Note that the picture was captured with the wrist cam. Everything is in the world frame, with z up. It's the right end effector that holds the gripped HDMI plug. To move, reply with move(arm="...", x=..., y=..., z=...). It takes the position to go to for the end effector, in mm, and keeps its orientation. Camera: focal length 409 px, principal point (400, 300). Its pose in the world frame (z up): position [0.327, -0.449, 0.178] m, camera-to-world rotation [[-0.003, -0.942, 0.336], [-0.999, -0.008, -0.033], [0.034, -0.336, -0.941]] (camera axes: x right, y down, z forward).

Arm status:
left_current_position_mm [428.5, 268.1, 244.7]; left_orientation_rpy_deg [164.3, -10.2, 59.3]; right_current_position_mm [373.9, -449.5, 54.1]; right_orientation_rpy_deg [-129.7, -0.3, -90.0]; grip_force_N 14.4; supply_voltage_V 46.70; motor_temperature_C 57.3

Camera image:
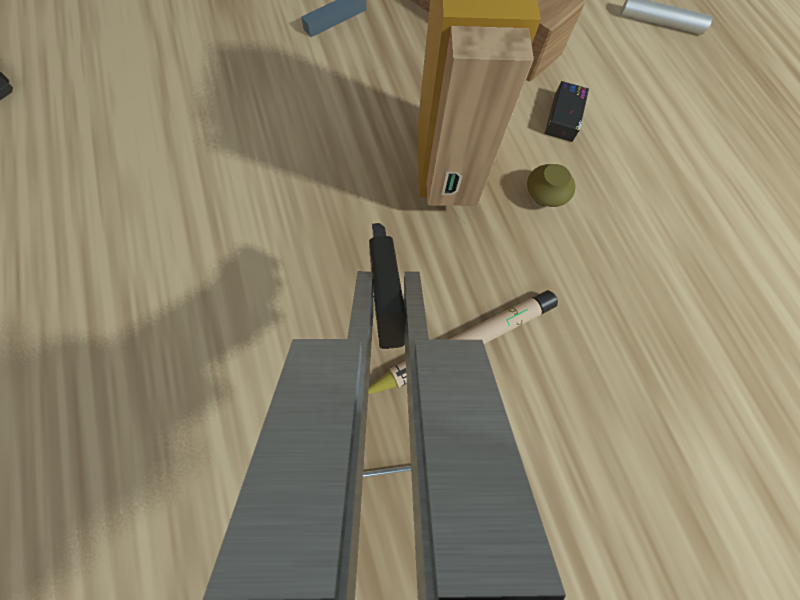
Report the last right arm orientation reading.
[-129.7, -0.3, -90.0]

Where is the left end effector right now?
[428.5, 268.1, 244.7]

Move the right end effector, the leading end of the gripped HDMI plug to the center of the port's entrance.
move(arm="right", x=410.1, y=-480.2, z=36.2)
